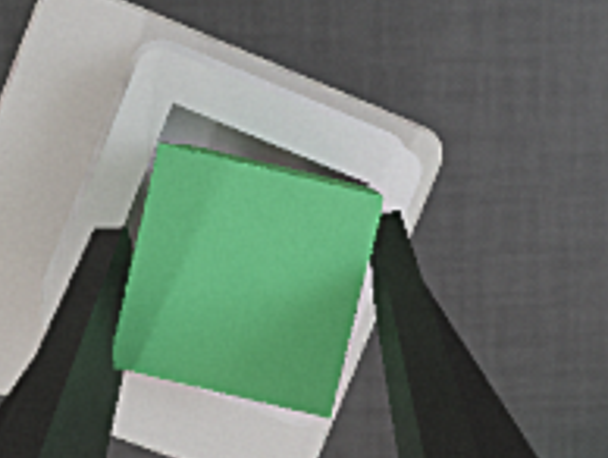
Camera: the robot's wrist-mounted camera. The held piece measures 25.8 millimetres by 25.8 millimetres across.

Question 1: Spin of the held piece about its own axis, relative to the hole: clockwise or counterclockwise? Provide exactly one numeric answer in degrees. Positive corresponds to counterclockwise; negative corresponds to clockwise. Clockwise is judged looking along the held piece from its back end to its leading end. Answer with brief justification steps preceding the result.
Across its leading end, its midline runs from (173, 234) to (351, 277)
Matched to the hole, that would run from (177, 221) to (347, 291)
So it's rolled about 9° counterclockwise
=> 9
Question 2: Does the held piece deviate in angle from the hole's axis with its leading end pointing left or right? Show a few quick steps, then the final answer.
Leading end at (262, 256)
30 mm back along its center line: (248, 277)
If it were straight, that would be at (279, 289)
The difference has a component of 30.7 px left
At about 8.57 px/mm, that's 30.7 / 8.57 = 3.6 mm
Its back end leans asin(3.6 / 30) = 7° that way, so its leading end points right
=> right
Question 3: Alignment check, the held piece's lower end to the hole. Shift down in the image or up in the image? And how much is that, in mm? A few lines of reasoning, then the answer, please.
Leading end at (262, 256), hole at (232, 241)
Gap along the axis ≈ 4.1 mm
Pushed straight in, it lands at (260, 252)
Its miss has a component of 10.8 px down in the image
Scale that way ≈ 6.91 px/mm
Offset = 10.8 / 6.91 = 1.6 mm
=> 1.6 mm up
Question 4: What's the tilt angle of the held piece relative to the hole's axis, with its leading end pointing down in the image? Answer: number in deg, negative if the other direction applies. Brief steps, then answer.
Leading end at (262, 256)
30 mm back along its center line: (248, 277)
If it were straight, that would be at (279, 289)
The difference has a component of 12.8 px up in the image
At about 8.49 px/mm, that's 12.8 / 8.49 = 1.5 mm
Its back end leans asin(1.5 / 30) = 3° that way, so its leading end points down in the image
=> 3
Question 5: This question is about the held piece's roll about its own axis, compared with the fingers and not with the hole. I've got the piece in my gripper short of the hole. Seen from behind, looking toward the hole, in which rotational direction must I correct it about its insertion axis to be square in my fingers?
Counter-clockwise
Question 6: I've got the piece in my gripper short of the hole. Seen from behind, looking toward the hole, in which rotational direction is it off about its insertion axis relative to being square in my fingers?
Clockwise
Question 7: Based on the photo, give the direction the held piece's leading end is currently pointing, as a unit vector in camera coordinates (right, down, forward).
[0.02, -0.08, 1.00]
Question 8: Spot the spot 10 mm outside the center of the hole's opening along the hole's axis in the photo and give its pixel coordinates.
(235, 250)
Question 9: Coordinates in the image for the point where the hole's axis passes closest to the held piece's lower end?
(233, 245)
